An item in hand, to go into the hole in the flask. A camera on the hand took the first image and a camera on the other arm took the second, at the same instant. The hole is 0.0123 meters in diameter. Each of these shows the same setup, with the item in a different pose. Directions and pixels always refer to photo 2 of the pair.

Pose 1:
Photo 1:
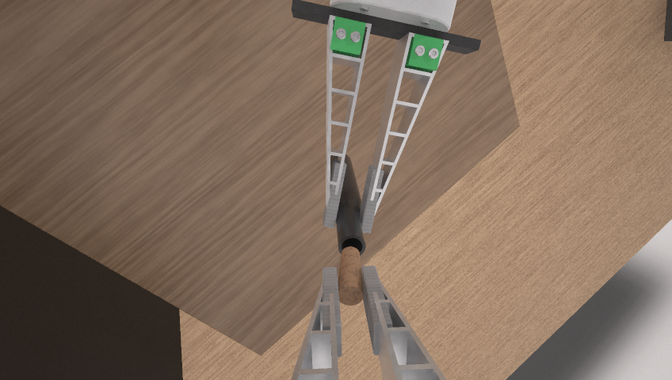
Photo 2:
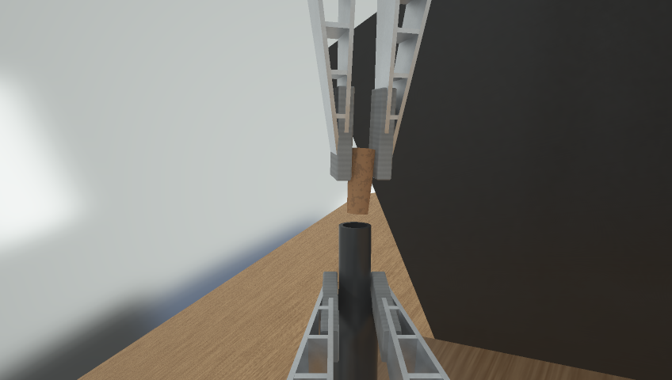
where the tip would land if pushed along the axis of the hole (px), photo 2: (357, 224)

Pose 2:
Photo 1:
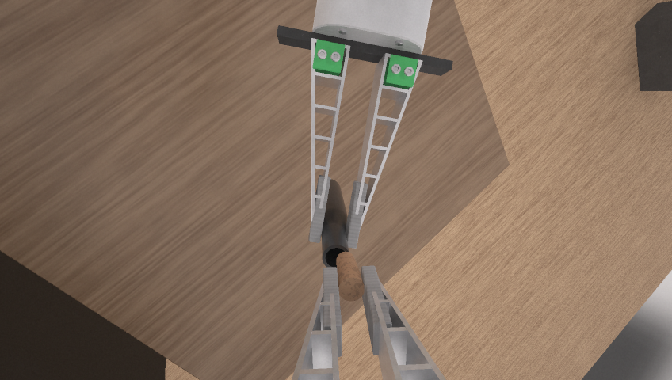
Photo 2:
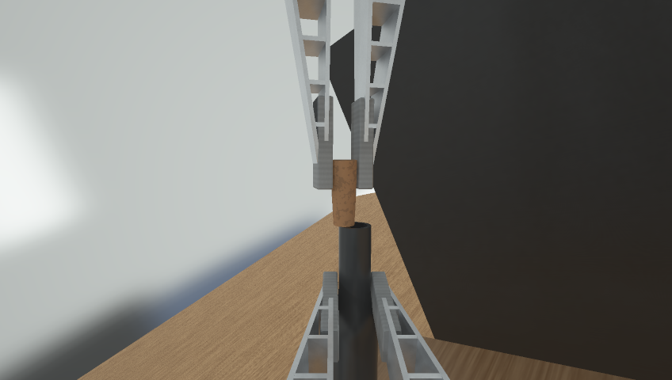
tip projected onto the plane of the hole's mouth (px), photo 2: (343, 225)

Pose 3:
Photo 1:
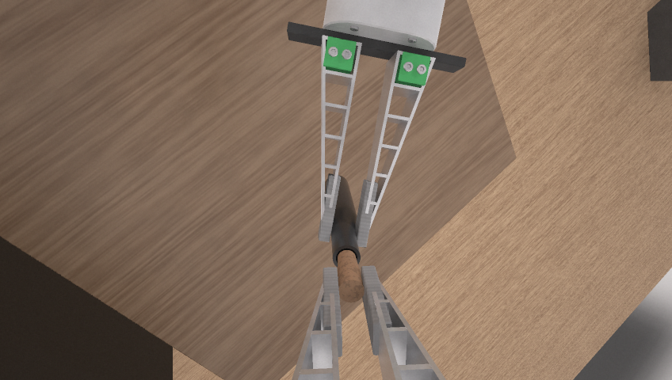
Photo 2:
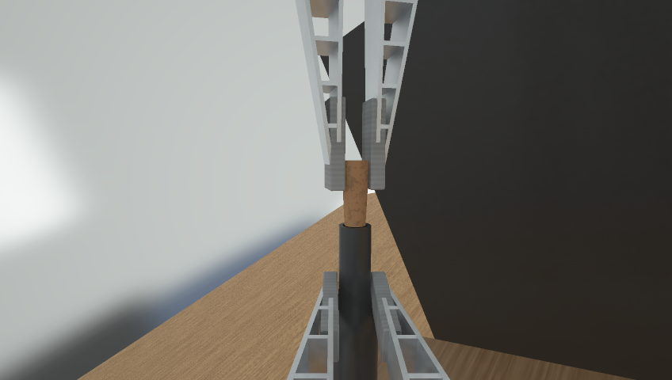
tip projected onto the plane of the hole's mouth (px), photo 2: (355, 225)
